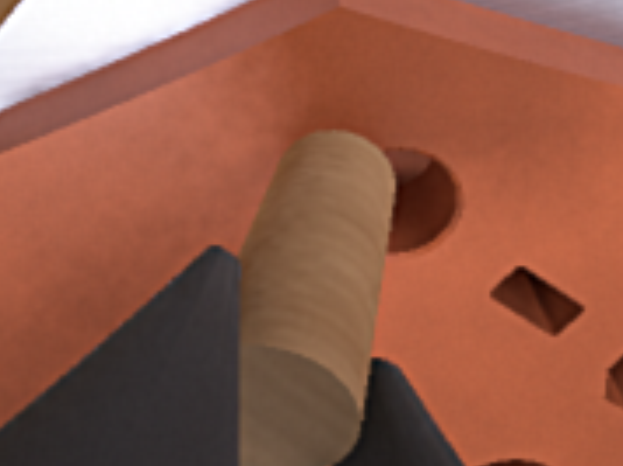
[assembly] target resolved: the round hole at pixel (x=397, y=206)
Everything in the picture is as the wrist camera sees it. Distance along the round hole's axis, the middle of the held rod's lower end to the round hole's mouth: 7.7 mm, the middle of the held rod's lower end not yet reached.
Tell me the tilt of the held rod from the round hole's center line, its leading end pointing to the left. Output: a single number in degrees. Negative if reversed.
-9
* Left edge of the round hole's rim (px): (336,215)

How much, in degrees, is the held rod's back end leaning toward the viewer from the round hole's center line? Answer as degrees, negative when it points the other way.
4
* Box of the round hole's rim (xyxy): [335, 153, 458, 256]

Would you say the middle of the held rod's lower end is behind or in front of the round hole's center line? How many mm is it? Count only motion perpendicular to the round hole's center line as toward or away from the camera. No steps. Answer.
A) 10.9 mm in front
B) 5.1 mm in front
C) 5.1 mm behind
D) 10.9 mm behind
A
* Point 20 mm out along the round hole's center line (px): (410,266)
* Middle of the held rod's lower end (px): (334,184)
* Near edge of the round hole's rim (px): (389,154)
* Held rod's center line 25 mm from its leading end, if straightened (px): (342,264)
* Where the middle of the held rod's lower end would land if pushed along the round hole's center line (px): (332,163)
